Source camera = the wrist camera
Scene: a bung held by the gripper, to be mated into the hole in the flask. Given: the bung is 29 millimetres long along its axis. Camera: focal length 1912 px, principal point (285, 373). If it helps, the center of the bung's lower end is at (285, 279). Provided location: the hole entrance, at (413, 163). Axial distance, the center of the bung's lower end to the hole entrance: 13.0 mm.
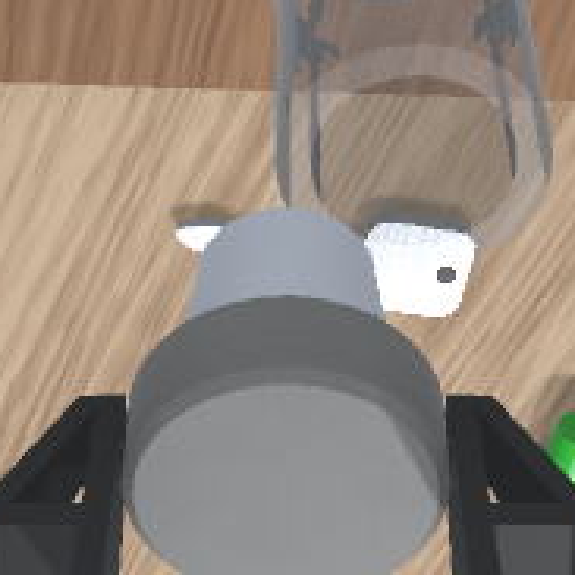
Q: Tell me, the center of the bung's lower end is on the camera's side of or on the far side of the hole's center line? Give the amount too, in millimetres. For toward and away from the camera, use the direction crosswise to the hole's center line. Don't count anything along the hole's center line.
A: Far side, 3.3 mm
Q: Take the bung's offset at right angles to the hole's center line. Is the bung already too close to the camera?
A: No
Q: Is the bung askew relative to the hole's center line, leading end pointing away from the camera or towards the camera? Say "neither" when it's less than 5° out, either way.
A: neither
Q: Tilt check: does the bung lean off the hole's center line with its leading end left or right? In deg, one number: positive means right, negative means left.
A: 0
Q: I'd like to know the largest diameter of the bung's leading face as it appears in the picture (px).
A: 179 px
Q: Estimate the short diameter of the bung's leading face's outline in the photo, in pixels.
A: 139 px
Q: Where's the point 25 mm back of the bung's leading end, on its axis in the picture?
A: (285, 466)
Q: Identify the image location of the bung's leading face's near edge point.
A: (280, 207)
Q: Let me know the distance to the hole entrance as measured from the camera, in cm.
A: 18.8 cm
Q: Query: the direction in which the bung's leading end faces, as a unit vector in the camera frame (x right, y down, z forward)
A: [0.00, -0.67, 0.75]
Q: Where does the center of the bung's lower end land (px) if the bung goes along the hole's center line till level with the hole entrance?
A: (285, 197)
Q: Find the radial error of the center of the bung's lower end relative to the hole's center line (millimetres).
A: 13.1 mm
